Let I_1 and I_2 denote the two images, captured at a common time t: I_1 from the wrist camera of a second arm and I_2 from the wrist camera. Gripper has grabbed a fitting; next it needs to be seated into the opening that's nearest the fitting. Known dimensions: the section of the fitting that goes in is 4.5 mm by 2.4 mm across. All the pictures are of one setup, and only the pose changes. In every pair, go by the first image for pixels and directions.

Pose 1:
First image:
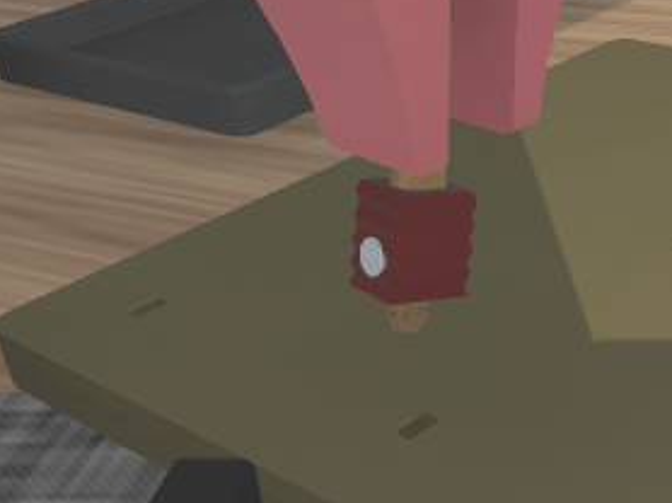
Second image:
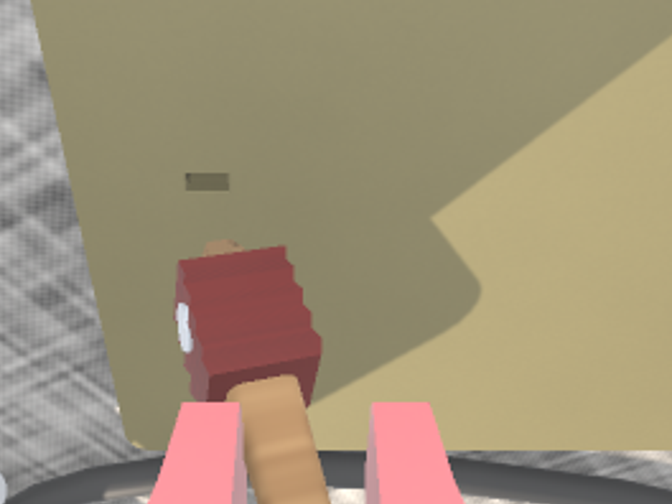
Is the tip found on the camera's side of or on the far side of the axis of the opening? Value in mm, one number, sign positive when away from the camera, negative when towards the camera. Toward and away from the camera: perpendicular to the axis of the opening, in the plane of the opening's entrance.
3.1
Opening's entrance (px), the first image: [417, 424]
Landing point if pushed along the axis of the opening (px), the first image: [420, 410]
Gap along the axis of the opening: 11.3 mm

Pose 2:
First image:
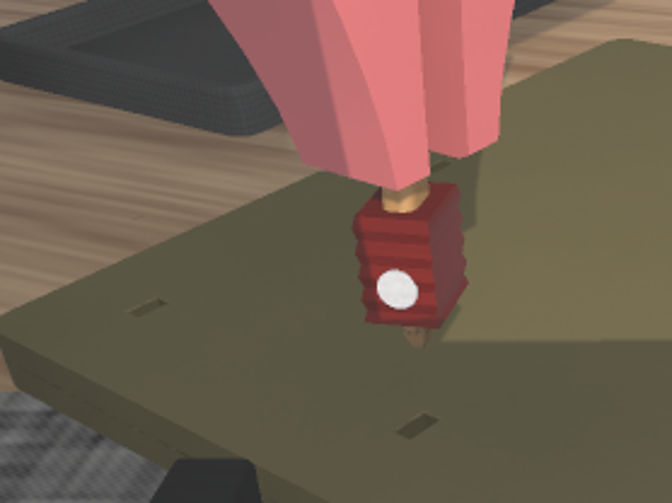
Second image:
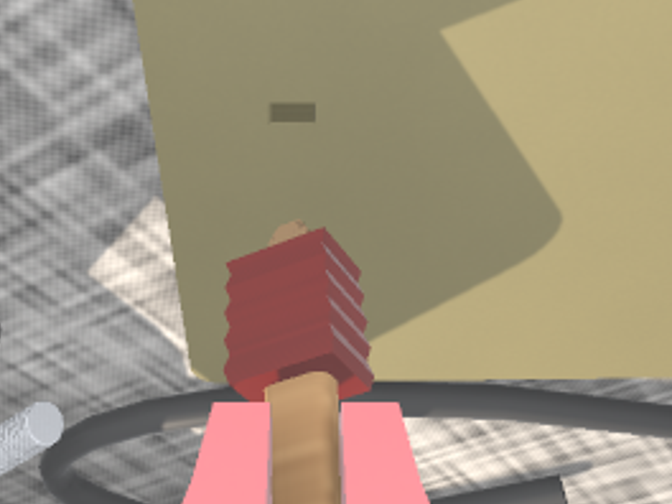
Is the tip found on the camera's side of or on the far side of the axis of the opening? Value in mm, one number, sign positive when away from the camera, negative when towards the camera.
-3.0
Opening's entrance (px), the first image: [417, 424]
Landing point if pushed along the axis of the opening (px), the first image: [439, 434]
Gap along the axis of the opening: 13.0 mm
